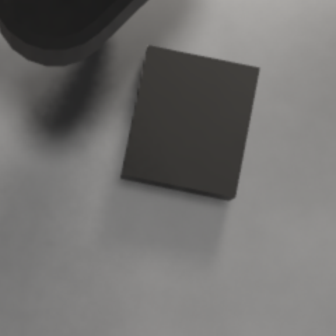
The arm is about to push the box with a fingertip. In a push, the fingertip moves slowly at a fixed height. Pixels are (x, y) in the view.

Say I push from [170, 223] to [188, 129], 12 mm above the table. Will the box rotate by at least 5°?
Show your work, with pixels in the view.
In the view, it goes mostly up.
The center of mass is at [189, 123].
The push's line passes through the center of mass.
Pushing up, through the center of mass, slides it with almost no turn.
Answer: No
